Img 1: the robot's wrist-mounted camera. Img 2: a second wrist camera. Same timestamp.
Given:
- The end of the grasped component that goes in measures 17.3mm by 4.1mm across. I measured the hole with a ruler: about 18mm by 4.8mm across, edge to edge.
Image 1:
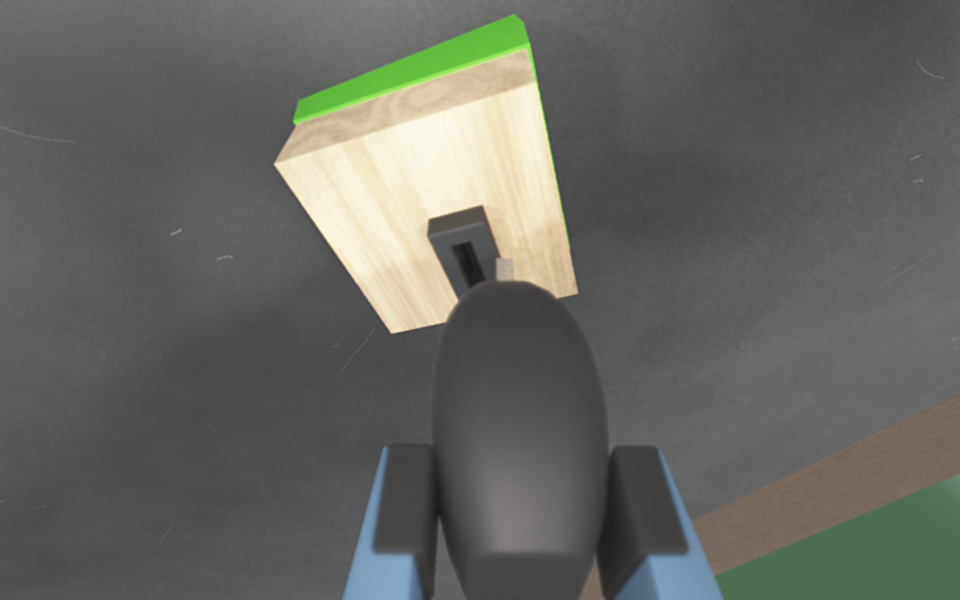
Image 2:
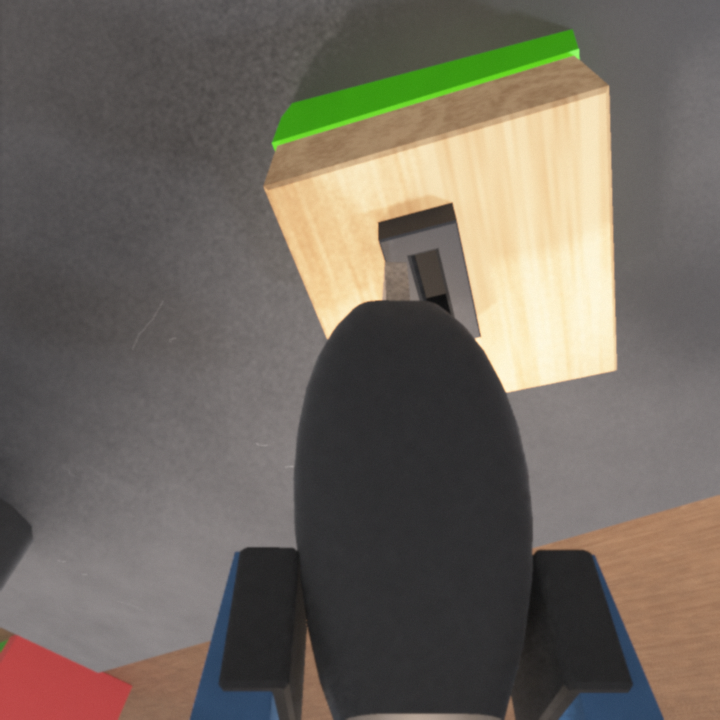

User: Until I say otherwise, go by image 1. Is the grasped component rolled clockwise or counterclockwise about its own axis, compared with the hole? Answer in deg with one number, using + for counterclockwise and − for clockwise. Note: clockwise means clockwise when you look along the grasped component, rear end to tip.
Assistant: -17.8

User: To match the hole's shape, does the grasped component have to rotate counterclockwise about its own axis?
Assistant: yes

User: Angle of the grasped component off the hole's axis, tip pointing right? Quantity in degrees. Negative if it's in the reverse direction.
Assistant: 0.4

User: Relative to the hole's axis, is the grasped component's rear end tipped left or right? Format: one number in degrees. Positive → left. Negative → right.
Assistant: 0.4

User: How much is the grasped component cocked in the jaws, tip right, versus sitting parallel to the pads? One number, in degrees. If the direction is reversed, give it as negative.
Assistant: 0.0

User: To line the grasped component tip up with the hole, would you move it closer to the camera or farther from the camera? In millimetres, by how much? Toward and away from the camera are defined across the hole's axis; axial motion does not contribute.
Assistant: 2.1 mm closer

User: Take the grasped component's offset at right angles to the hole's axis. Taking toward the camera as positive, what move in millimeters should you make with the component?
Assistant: 2.1 mm

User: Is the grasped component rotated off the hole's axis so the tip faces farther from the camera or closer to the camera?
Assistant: farther

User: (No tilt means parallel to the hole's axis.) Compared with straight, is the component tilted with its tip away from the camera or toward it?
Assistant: It's tilted with its tip away from the camera.

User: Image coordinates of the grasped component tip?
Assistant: [502, 284]

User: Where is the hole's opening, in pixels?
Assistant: [471, 269]

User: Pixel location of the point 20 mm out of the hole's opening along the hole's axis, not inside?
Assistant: [472, 325]

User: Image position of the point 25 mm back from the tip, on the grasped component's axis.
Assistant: [507, 349]

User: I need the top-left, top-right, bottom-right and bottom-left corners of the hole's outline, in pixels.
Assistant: [452, 247], [470, 242], [489, 290], [472, 294]

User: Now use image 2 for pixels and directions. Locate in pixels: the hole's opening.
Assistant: [433, 292]

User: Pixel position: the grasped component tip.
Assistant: [392, 295]

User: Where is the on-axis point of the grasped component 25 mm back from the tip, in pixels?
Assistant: [398, 397]

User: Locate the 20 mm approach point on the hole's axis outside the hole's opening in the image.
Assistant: [442, 355]

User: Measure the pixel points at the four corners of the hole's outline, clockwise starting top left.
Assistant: [410, 257], [435, 251], [453, 325], [430, 330]

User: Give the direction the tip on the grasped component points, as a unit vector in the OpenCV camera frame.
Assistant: [0.00, -0.74, 0.67]

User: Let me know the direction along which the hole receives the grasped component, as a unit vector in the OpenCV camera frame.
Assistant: [0.01, -0.64, 0.77]

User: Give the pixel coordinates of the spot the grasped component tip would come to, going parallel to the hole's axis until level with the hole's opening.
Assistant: [392, 284]

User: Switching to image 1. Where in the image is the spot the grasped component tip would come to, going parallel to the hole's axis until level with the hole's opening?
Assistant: [501, 274]
